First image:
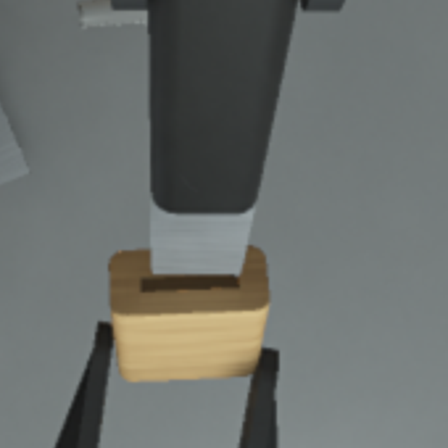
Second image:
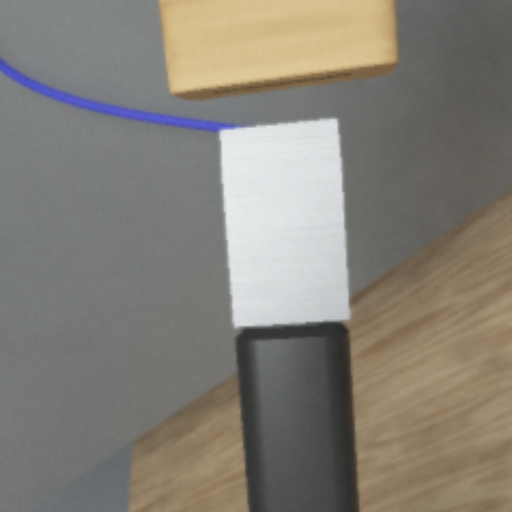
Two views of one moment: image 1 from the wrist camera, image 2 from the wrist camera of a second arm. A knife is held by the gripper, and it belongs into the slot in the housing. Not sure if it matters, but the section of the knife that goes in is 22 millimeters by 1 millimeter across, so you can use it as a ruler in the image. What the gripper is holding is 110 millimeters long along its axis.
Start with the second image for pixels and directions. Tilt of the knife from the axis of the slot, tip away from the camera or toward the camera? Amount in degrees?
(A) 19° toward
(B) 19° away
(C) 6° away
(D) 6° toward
C

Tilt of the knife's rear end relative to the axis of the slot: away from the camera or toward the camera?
toward

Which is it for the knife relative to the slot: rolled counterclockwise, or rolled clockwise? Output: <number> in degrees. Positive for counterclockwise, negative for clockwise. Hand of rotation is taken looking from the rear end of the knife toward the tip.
-3

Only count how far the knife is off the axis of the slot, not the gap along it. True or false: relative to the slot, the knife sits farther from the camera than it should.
False

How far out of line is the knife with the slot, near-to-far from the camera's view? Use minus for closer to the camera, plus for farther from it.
-2.0 mm

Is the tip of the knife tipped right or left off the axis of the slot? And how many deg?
1° right

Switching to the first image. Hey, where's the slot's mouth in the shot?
(189, 282)

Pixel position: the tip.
(196, 273)

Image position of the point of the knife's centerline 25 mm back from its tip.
(201, 219)

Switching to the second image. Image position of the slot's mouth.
(282, 83)

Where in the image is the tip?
(278, 124)

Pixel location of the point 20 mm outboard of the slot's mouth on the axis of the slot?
(292, 193)

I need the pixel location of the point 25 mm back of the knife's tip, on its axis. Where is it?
(287, 260)

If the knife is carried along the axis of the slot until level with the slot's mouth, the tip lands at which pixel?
(274, 83)

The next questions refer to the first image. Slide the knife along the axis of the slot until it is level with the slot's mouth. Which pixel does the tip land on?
(195, 289)

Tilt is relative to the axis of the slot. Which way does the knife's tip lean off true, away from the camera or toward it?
Away

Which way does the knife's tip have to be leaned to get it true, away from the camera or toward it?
Toward

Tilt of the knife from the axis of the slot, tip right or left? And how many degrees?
1° left
